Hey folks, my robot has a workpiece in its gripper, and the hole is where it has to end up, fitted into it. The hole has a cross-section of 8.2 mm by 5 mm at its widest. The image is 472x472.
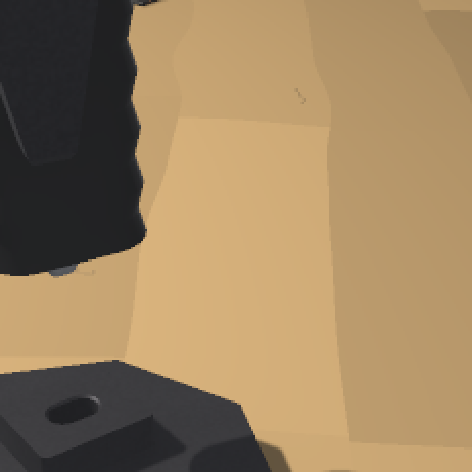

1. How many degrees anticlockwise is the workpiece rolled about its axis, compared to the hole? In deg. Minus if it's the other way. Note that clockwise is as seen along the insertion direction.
-11
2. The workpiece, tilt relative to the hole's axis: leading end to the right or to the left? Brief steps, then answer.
Leading end at [62, 271]
10 mm back along its center line: [53, 203]
If it were straight, that would be at [56, 201]
The difference has a component of 3.2 px to the left
At about 7.78 px/mm, that's 3.2 / 7.78 = 0.4 mm
Its top leans asin(0.4 / 10) = 2° that way, so its leading end points to the right
Answer: Right
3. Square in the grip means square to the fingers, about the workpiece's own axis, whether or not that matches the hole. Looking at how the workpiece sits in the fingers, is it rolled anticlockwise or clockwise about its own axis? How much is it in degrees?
Anticlockwise, 5 degrees
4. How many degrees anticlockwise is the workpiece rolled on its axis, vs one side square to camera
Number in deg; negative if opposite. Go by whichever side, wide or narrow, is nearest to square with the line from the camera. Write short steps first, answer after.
Across its leading end, its midline runs from [50, 274] to [74, 268]
Square to the camera, that would run from [49, 272] to [74, 270]
So it's rolled about 16° anticlockwise
Answer: 16
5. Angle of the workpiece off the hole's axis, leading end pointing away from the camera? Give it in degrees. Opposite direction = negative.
2
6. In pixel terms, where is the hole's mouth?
[73, 409]
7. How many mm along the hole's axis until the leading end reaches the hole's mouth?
23.1 mm
